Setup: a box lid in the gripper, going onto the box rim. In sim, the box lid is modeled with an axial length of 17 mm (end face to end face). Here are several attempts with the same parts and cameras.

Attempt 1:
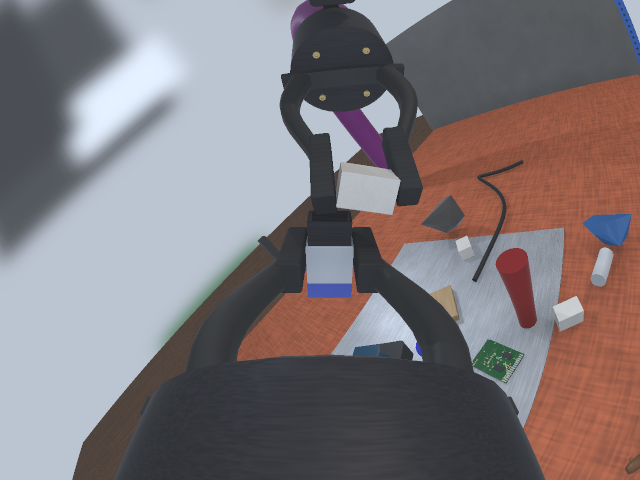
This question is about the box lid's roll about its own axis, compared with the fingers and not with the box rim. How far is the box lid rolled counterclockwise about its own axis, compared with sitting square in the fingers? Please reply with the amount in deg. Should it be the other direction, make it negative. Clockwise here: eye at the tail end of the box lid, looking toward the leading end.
0
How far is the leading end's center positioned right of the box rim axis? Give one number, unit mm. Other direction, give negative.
+15.6
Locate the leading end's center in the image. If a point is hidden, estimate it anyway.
(362, 204)

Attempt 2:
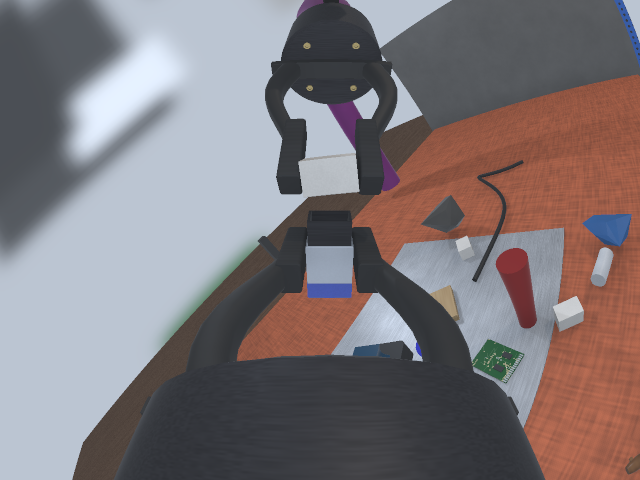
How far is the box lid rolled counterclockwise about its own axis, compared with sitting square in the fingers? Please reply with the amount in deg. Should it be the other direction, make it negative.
-3
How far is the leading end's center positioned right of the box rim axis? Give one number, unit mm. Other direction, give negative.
+1.3
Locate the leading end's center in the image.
(332, 190)

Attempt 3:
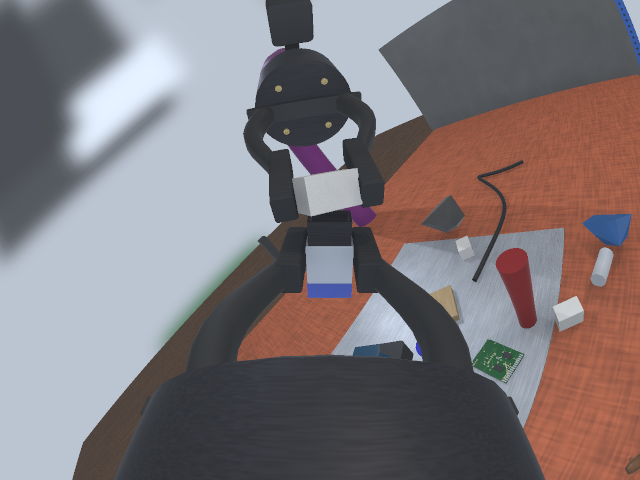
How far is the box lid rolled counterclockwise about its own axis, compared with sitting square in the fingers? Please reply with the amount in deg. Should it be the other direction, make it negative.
+20
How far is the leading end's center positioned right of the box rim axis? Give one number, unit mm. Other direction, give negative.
-0.2
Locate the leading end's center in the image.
(329, 208)

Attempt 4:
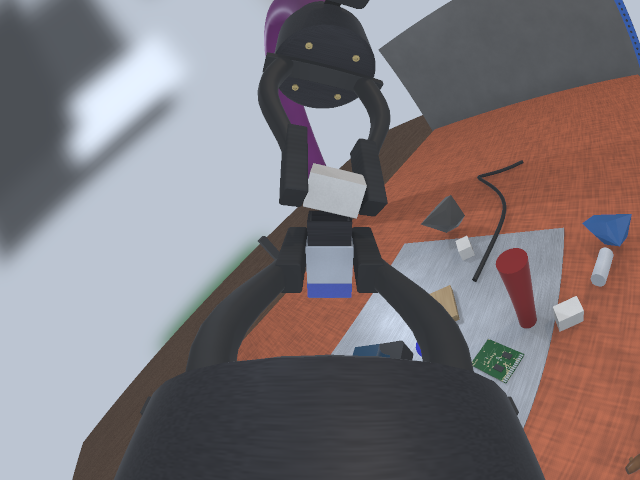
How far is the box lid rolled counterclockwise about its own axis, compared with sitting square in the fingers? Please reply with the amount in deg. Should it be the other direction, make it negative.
-15
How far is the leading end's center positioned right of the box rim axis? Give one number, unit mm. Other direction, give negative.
+0.3
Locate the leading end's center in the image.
(330, 205)

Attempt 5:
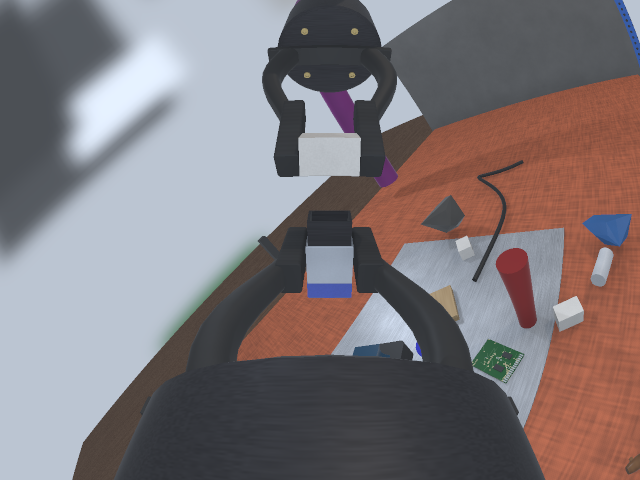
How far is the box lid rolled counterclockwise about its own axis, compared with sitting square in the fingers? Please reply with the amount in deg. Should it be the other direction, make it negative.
0
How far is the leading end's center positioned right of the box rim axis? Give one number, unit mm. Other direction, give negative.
0.0
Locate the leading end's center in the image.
(329, 171)

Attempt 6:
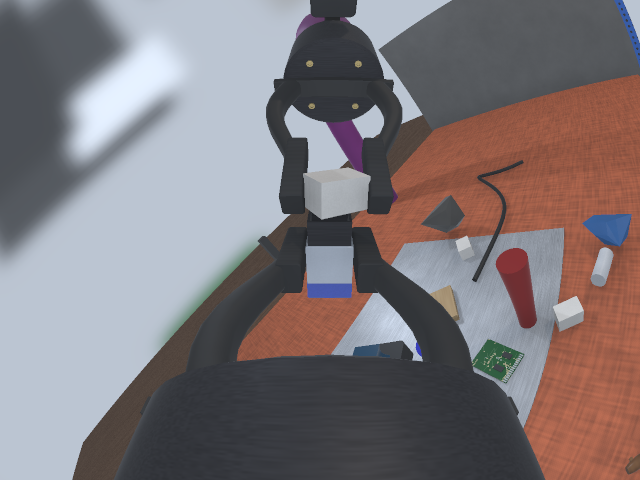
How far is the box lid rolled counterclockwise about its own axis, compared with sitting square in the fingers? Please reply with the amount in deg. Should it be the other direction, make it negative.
+30
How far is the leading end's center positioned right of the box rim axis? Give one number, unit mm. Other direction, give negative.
+2.9
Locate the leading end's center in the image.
(335, 207)

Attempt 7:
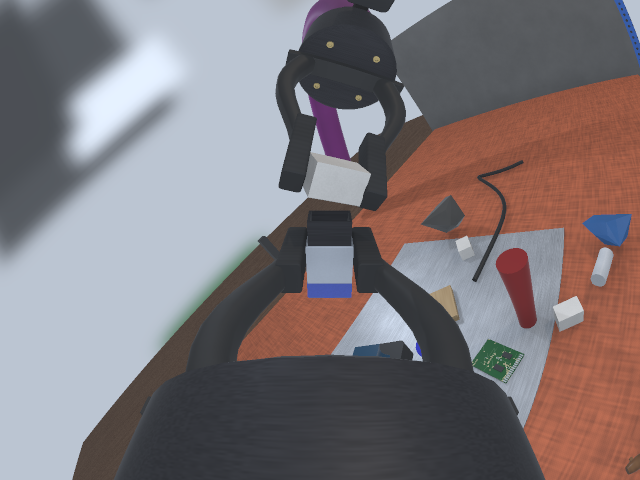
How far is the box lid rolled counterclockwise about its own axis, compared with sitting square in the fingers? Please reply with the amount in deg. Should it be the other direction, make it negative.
+10
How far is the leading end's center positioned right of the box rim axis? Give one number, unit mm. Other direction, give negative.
0.0
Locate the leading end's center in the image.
(329, 194)

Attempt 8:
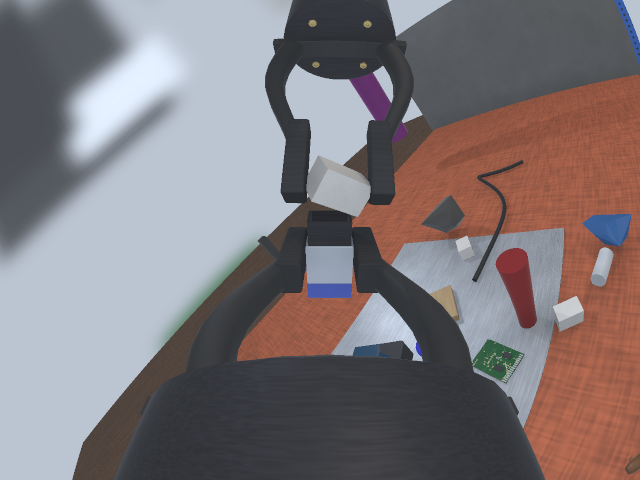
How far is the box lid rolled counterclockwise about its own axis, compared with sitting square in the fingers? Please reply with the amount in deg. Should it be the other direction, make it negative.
+19
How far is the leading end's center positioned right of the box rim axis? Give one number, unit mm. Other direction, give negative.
+0.2
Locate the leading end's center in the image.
(330, 200)
